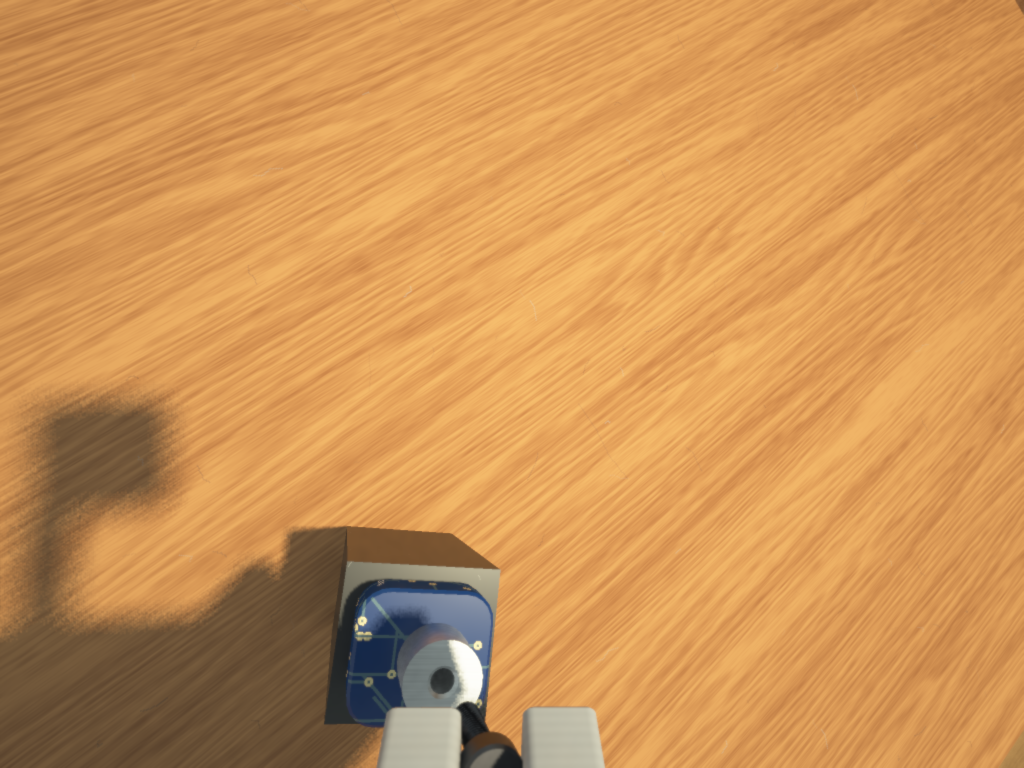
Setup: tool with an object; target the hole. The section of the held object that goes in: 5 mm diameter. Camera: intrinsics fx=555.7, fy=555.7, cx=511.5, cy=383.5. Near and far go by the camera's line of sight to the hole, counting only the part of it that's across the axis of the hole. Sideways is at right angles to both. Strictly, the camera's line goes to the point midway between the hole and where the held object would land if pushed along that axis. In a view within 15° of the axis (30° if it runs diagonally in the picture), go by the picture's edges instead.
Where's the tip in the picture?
[466, 715]
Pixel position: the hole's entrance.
[443, 682]
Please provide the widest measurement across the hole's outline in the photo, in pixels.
27 px
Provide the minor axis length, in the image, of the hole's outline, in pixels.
23 px
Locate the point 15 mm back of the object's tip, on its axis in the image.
[483, 756]
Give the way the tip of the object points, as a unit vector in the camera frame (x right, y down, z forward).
[-0.26, 0.14, 0.95]
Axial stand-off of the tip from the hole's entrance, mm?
26 mm
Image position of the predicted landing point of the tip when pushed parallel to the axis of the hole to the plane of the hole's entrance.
[442, 664]
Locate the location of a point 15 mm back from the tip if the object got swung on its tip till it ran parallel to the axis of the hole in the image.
[486, 758]
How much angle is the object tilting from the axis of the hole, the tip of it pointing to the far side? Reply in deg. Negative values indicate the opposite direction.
+1
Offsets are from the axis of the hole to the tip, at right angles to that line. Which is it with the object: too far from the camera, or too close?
Too close to the camera, 3 mm.
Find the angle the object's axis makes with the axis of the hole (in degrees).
2°
